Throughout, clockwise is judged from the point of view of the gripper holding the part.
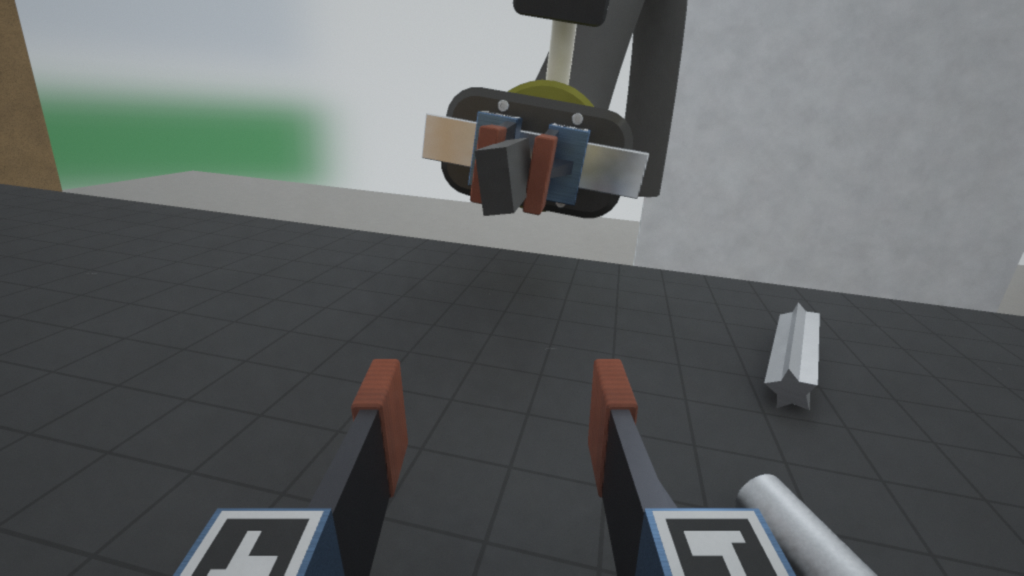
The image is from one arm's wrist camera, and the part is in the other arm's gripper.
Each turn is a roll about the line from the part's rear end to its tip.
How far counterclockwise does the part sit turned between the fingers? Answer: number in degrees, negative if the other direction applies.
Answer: -16
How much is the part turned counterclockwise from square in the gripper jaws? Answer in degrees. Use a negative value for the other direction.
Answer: -16
